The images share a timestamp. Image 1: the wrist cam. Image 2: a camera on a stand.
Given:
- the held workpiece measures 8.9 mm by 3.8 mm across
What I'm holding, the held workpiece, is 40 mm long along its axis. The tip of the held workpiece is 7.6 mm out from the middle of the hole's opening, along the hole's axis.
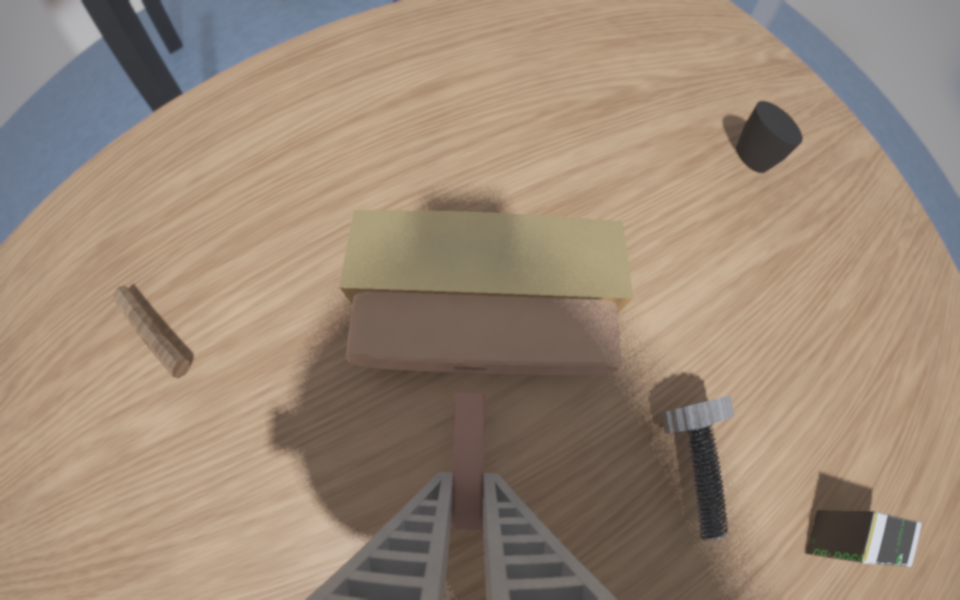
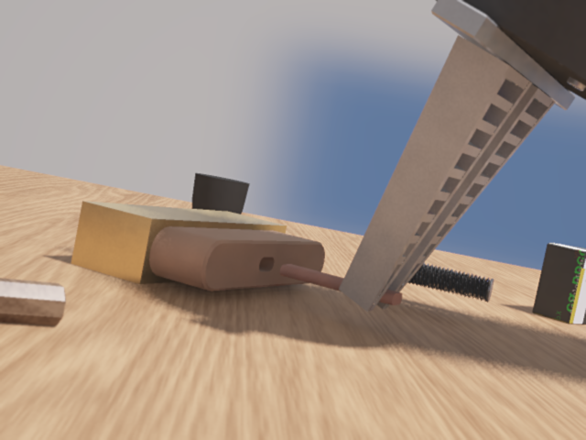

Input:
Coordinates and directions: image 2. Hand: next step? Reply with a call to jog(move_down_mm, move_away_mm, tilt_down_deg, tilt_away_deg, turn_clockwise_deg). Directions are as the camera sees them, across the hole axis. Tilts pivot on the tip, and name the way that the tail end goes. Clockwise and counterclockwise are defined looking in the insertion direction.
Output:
jog(-0.1, 0.0, 0, 0, 0)
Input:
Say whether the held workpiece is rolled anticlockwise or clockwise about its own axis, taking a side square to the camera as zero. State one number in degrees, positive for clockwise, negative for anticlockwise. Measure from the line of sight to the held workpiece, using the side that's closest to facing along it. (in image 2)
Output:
-7.9
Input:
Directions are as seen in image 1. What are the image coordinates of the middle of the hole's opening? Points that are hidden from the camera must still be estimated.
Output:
(471, 368)
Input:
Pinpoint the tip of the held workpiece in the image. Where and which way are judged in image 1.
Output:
(470, 393)
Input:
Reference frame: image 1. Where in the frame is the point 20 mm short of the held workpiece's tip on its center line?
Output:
(468, 461)
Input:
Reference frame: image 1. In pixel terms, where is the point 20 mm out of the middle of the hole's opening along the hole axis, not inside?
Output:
(468, 435)
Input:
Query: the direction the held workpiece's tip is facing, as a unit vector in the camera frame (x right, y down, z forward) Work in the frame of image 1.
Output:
[0.02, -0.93, 0.36]
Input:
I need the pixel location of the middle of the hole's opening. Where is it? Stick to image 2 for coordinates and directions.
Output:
(266, 264)
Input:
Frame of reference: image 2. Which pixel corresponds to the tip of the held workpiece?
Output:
(286, 269)
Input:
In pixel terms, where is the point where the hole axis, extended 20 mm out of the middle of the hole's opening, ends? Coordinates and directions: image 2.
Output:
(319, 278)
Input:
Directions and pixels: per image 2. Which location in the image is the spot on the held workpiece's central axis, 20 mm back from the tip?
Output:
(340, 284)
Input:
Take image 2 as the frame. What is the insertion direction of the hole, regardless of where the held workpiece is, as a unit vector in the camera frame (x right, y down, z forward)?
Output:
[-0.87, -0.20, 0.45]
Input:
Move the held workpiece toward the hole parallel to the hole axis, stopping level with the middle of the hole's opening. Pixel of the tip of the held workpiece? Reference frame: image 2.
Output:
(266, 264)
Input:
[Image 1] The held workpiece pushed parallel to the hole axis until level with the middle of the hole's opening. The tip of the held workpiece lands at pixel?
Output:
(471, 368)
